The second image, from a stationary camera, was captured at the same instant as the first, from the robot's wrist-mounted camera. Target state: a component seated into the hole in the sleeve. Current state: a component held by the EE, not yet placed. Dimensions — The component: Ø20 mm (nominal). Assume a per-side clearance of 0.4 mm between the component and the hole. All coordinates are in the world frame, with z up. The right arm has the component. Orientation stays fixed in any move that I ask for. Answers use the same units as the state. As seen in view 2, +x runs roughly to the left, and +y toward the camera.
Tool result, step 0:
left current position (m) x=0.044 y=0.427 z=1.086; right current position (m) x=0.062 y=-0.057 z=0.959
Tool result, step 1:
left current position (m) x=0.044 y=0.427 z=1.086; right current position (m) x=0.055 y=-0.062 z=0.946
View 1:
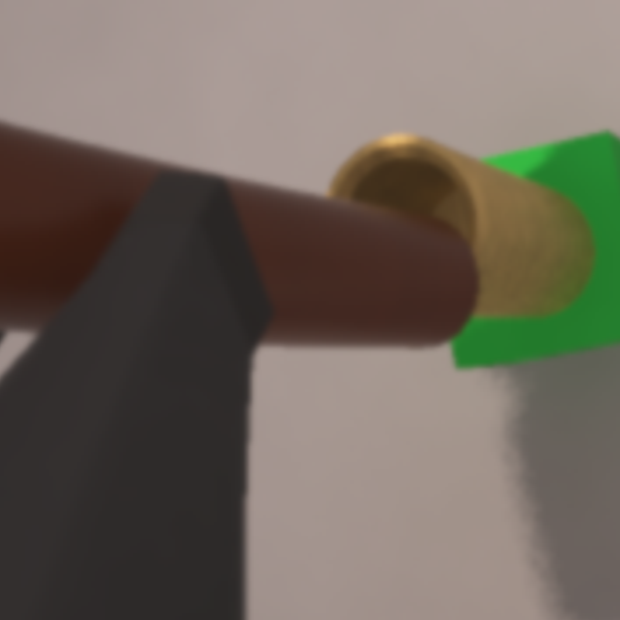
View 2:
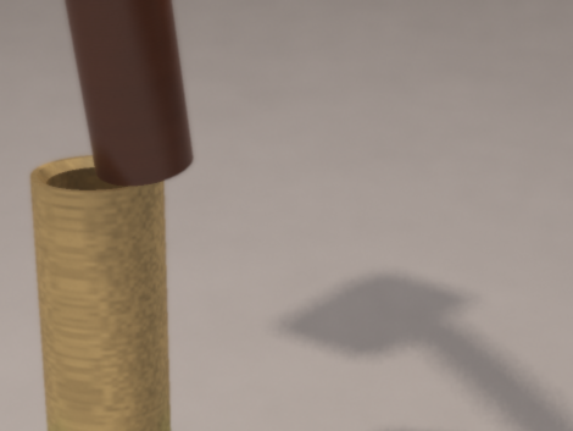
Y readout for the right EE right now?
-0.062
